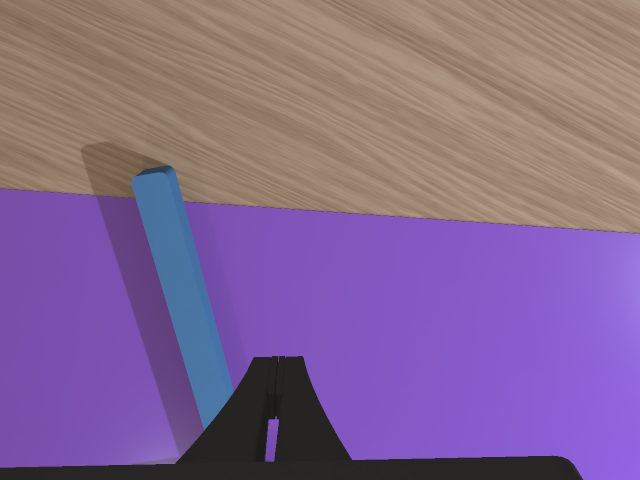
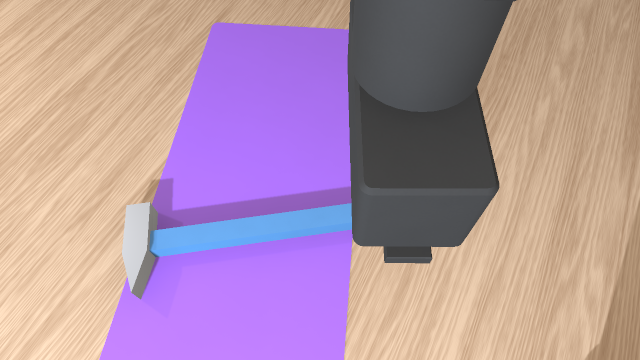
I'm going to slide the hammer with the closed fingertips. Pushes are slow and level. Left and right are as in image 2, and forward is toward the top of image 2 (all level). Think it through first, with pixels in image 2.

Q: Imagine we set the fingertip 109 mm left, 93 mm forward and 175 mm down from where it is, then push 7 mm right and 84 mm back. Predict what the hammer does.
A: Center of mass: (157, 239)
Path: (251, 201) to (251, 282)
Looking along the push, its line passes 92 mm left of the center of mass.
Pushing on the left turns it clockwise.
Answer: It slides, and turns clockwise by about 35° (seen from above).
